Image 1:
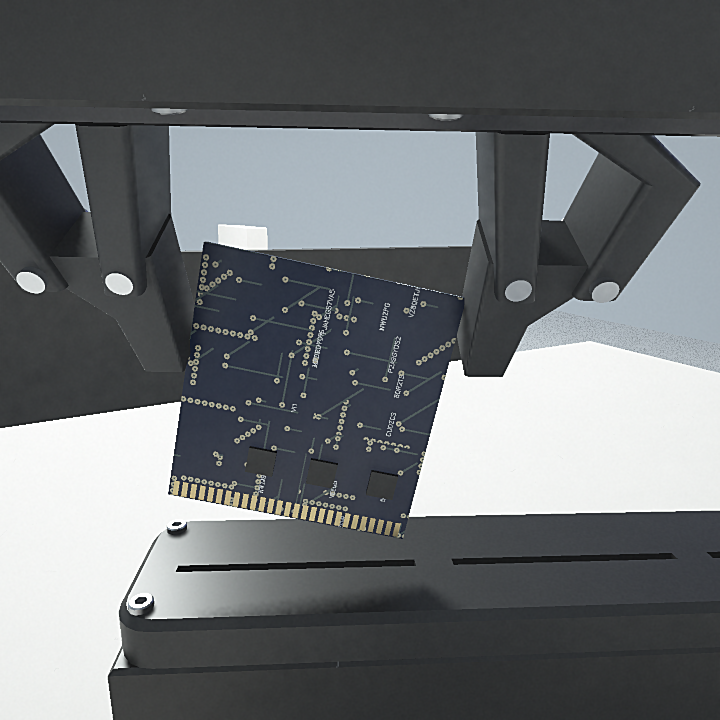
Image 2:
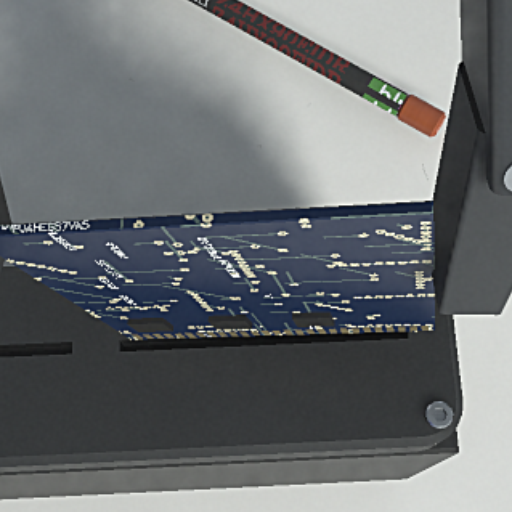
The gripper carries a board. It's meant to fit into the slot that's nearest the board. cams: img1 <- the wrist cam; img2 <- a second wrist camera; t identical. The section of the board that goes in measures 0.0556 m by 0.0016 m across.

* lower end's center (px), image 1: [287, 515]
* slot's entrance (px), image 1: [297, 565]
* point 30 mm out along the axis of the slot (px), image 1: [296, 449]
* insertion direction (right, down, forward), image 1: [-0.02, 0.96, 0.26]
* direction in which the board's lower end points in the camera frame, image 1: [-0.21, 0.95, 0.24]
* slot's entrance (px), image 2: [264, 339]
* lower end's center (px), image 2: [278, 331]
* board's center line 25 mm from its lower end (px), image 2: [250, 294]
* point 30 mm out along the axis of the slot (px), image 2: [265, 295]
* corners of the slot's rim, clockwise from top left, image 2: [119, 339], [407, 326], [408, 338], [119, 351]
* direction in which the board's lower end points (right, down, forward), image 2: [0.18, 0.27, 0.95]
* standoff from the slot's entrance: 12.5 mm
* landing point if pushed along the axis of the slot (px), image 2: [277, 346]
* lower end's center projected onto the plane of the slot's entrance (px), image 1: [288, 561]

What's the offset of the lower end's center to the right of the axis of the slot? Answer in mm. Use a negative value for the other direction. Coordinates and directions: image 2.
2.5

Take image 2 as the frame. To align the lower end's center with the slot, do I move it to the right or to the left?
left

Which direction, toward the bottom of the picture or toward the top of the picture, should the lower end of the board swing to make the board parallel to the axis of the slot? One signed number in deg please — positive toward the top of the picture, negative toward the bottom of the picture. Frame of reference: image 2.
-1

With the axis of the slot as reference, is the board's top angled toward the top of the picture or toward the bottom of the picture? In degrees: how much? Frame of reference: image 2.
1 degree down

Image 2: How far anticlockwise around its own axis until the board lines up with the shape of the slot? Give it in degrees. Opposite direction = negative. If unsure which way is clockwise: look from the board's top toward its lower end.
4

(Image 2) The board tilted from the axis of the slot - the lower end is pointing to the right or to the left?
right

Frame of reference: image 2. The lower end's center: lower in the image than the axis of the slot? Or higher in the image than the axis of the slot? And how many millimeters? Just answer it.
1.5 mm lower

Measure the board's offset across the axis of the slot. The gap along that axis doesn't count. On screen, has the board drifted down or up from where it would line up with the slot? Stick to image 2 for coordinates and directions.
Down
